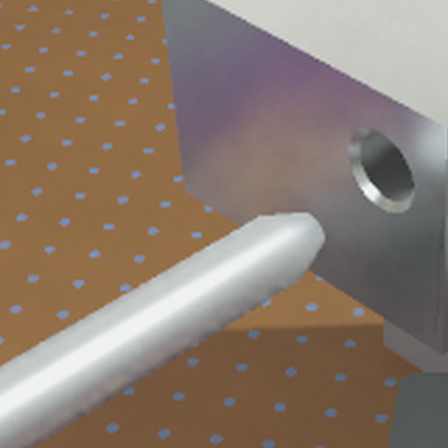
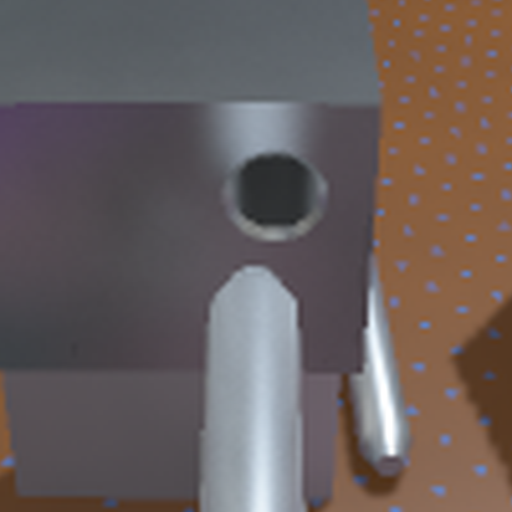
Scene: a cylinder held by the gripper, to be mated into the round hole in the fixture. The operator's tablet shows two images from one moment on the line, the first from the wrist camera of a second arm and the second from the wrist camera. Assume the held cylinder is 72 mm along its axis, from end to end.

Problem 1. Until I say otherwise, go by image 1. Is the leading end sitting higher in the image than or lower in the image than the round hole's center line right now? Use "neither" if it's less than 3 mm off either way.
neither
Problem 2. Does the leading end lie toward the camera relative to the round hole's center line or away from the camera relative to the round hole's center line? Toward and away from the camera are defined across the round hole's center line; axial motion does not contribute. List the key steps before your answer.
Image 1: leading end at (311, 229), round hole at (381, 171)
Image 2: leading end at (253, 284), round hole at (275, 196)
Let g be the gap along the axis, d the offset away from image 1's camera, and s the offset downward in image 1
s ≈ 2.0 mm
In image 1 it looks 12.7 mm out along the axis: 0.82 g + 0.58 d = 12.7
In image 2 it looks -2.7 mm across the axis (right is positive): -0.72 d + 0.7 s = -2.7
Solving: g = 11.5 mm, d = 5.7 mm
Final answer: away
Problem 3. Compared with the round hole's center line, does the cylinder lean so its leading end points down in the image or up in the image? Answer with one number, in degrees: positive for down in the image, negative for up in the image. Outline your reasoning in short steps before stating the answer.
Leading end at (311, 229)
30 mm back along its center line: (139, 333)
If it were straight, that would be at (139, 333)
The difference has a component of 0.0 px down in the image
At about 7.85 px/mm, that's 0.0 / 7.85 = 0.0 mm
Its rear end leans asin(0.0 / 30) = 0° that way
Final answer: 0
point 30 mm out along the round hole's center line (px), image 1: (218, 267)
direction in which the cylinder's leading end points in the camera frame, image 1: [0.65, -0.46, 0.60]
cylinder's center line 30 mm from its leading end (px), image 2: (252, 446)
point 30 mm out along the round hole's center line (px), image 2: (277, 339)
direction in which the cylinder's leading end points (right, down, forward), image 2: [-0.01, -0.69, 0.73]
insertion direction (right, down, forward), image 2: [-0.01, -0.69, 0.73]
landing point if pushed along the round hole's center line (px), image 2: (254, 233)
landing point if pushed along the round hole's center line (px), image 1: (368, 195)
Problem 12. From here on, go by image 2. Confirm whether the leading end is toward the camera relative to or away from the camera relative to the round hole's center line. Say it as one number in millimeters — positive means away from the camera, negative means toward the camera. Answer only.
5.5
